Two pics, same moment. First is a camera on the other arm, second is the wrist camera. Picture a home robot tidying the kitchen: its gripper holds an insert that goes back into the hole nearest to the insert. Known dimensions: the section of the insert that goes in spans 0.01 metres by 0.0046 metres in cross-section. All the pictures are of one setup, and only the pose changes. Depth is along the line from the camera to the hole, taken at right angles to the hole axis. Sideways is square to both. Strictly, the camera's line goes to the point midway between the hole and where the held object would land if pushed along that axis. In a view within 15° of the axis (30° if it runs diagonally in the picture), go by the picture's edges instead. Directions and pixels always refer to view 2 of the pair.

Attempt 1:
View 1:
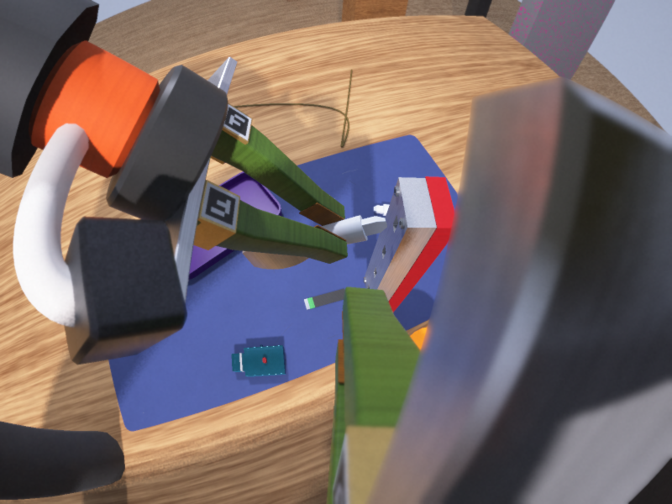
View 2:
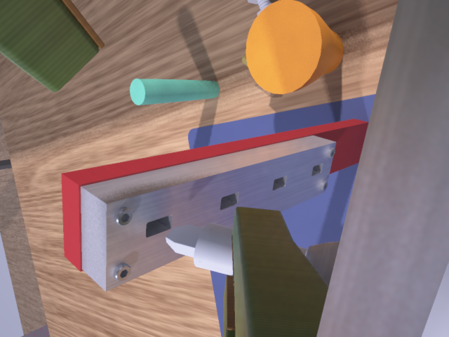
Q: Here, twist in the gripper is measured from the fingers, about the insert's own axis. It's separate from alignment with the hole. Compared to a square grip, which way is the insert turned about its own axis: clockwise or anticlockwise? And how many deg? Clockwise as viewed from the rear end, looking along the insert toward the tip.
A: Anticlockwise, 13 degrees
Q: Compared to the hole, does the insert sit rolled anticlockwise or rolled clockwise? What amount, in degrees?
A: Anticlockwise, 14 degrees
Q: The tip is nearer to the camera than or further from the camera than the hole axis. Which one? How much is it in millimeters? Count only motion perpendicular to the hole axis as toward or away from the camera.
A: Further, 1.5 mm
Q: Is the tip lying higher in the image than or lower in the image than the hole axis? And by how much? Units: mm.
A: Lower, 0.6 mm
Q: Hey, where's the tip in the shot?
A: (169, 234)

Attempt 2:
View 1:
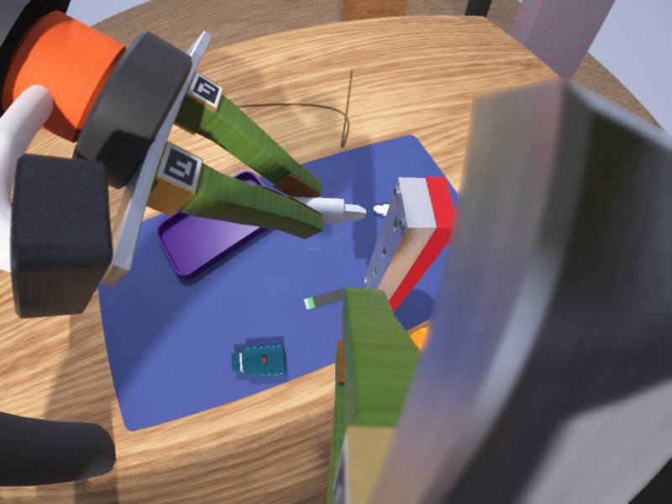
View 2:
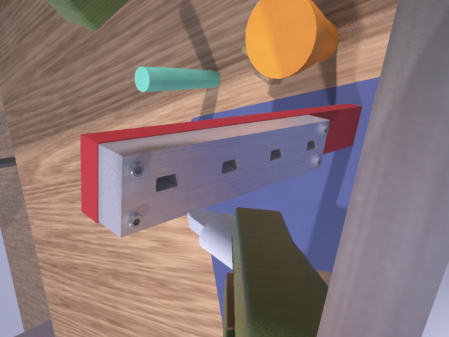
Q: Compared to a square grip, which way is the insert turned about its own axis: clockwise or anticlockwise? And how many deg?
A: 0 degrees
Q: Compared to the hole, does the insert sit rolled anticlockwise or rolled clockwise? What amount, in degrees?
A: 0 degrees
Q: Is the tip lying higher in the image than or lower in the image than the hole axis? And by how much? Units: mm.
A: Lower, 5.6 mm
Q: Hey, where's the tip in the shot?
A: (193, 213)

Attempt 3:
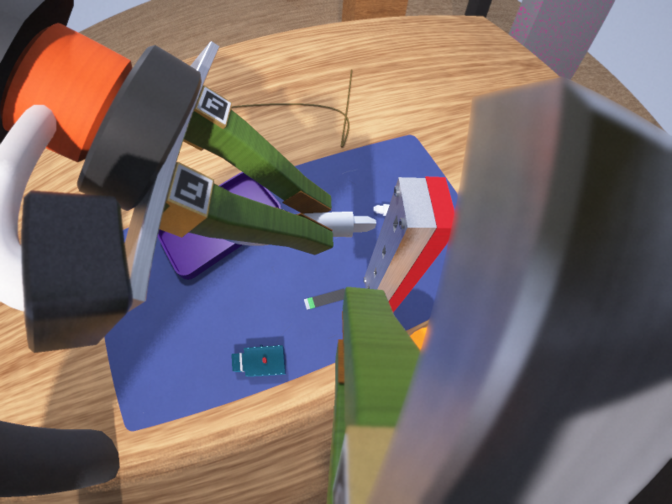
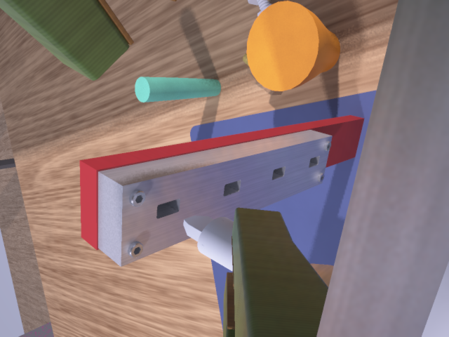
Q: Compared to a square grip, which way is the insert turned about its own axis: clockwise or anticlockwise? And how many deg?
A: 0 degrees
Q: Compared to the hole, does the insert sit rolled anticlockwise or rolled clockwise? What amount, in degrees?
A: 0 degrees
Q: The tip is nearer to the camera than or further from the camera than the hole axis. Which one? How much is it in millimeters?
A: 0.0 mm
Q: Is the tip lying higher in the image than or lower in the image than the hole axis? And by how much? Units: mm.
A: 0.0 mm
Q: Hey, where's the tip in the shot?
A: (189, 220)

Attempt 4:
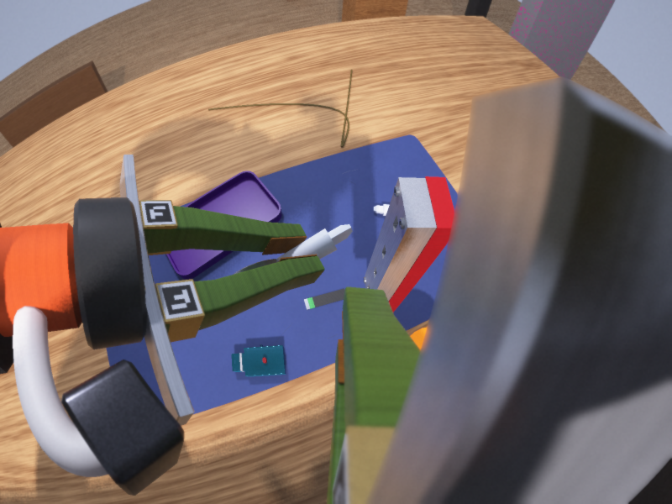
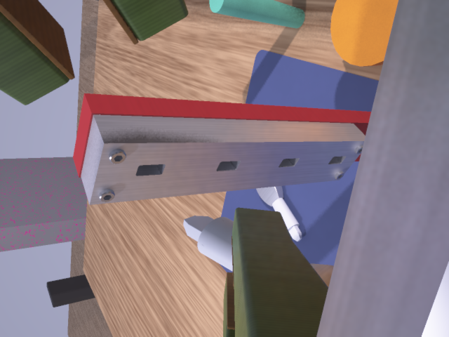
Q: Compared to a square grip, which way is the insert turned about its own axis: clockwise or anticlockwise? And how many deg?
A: 0 degrees
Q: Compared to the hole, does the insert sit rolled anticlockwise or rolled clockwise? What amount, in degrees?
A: 0 degrees
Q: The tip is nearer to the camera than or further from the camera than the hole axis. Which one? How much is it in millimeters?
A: Further, 5.2 mm
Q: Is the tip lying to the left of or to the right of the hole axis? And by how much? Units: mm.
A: Right, 4.9 mm
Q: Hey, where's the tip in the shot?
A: (189, 220)

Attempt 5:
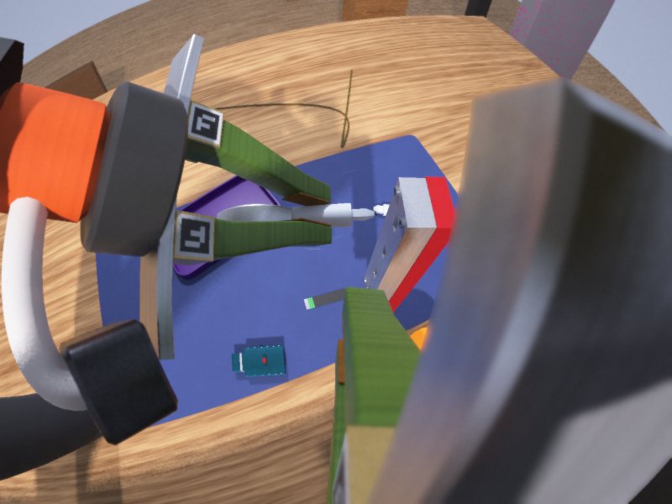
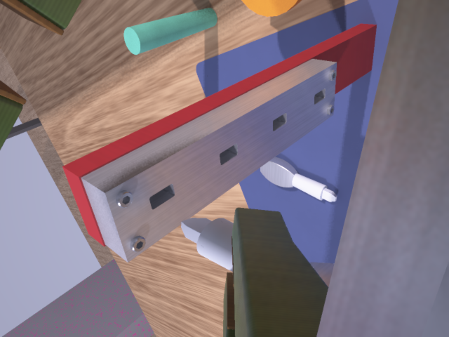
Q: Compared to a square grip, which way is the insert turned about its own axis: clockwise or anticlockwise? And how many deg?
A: Clockwise, 2 degrees
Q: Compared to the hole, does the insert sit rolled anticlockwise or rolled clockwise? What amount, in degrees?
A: Clockwise, 19 degrees
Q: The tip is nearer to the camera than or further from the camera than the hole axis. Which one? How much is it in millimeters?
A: Further, 5.2 mm
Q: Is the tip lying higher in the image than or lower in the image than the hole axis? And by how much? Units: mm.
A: Lower, 3.8 mm
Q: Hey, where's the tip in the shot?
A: (186, 222)
